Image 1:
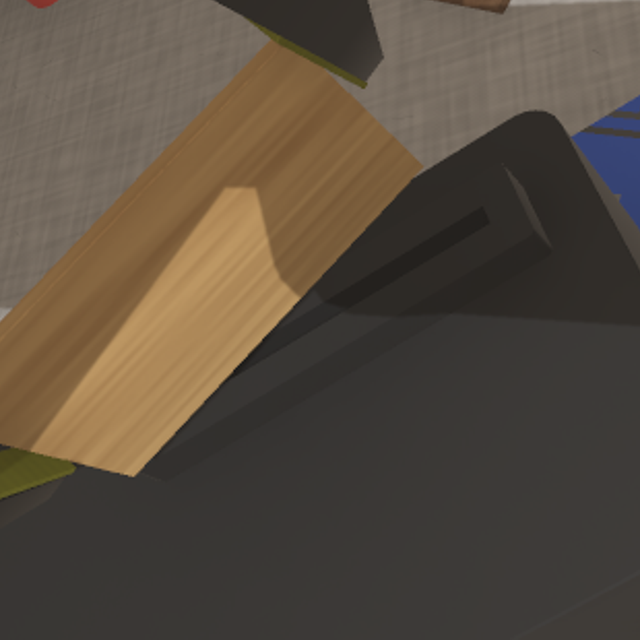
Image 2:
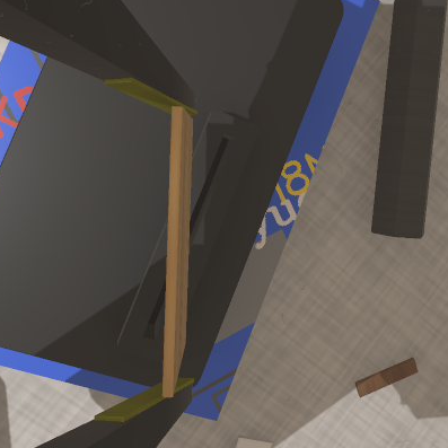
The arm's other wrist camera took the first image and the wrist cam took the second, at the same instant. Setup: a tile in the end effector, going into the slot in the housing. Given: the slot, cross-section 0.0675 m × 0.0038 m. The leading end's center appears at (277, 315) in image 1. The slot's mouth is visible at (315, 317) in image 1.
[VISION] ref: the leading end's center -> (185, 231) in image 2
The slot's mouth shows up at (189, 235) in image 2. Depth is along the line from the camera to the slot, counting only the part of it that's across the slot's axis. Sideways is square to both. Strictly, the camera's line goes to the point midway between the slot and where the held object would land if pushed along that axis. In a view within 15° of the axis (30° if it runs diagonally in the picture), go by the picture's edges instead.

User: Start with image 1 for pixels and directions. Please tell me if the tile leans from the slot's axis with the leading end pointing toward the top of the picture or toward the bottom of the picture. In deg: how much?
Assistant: Up, 2°
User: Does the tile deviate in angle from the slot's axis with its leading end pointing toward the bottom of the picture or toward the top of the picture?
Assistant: Up
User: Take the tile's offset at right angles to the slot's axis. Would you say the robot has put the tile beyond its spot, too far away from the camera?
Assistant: No
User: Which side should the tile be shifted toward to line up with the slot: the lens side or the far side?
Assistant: the far side
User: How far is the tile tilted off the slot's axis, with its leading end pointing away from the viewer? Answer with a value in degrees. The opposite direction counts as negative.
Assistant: 7
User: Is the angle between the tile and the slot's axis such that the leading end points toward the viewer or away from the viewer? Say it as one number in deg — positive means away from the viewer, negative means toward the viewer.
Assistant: 7
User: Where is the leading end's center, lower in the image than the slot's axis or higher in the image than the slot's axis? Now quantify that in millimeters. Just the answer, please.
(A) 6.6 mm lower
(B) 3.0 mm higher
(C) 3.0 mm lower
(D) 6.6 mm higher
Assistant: C
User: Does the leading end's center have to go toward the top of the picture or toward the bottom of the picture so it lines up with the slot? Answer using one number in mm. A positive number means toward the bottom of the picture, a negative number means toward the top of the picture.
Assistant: -3.0
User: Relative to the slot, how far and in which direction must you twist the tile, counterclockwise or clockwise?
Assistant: Twist it 20° clockwise.
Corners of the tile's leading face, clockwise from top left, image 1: (413, 160), (422, 168), (136, 474), (129, 464)
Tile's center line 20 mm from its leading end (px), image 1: (204, 275)
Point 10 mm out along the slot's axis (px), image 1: (281, 294)
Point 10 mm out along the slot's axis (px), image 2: (191, 240)
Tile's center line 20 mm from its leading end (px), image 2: (180, 240)
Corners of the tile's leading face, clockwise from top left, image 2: (184, 121), (193, 121), (185, 340), (177, 340)
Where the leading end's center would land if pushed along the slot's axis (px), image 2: (183, 227)
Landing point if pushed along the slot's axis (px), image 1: (310, 335)
